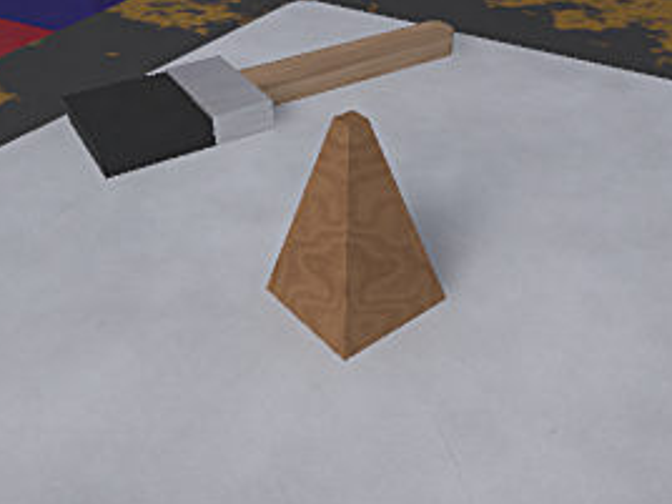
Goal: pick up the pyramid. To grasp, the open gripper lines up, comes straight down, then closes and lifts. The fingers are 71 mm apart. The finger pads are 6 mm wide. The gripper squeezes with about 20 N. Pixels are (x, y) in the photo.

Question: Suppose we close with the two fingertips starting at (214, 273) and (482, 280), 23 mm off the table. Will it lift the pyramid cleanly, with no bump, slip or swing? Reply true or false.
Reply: false
